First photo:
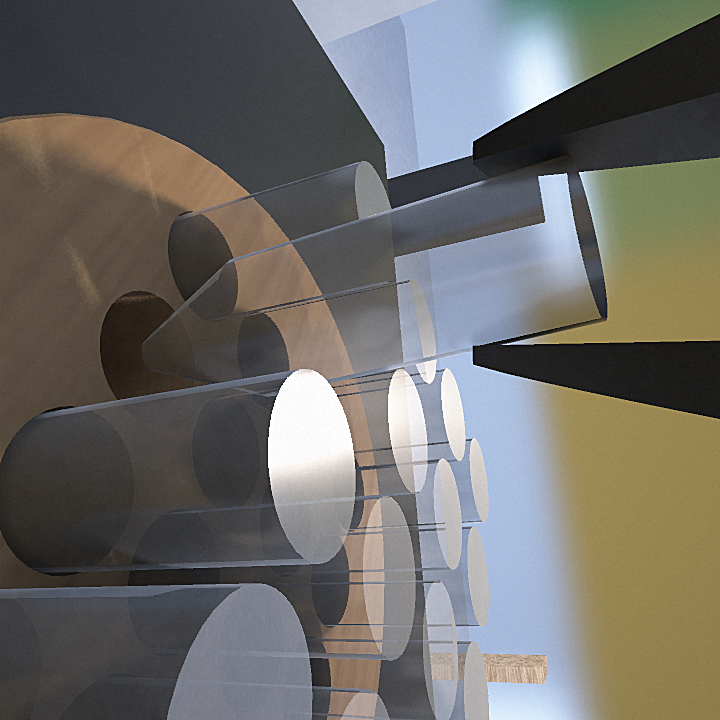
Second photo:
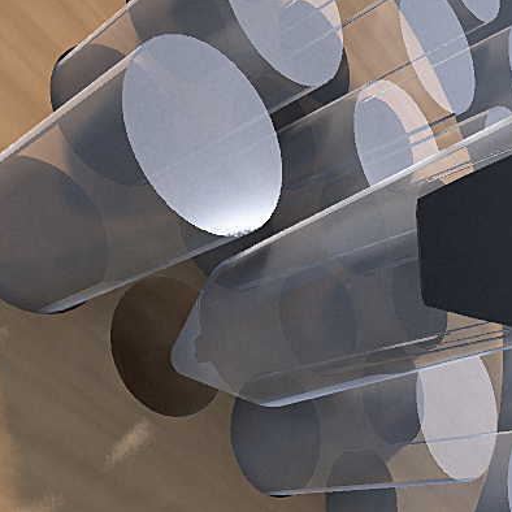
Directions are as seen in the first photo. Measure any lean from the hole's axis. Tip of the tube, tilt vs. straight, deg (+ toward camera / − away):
3°

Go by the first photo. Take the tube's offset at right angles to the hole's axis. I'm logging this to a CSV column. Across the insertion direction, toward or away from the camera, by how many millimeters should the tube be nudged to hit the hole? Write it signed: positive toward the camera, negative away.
-3

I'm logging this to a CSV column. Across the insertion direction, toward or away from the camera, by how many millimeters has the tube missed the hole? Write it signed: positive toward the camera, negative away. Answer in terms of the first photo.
3

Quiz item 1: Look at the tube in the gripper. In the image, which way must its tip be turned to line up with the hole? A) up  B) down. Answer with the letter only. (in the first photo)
A

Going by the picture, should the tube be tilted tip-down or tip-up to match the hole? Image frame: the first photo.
tip-up

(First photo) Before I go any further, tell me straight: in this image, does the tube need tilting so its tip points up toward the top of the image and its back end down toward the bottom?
Yes
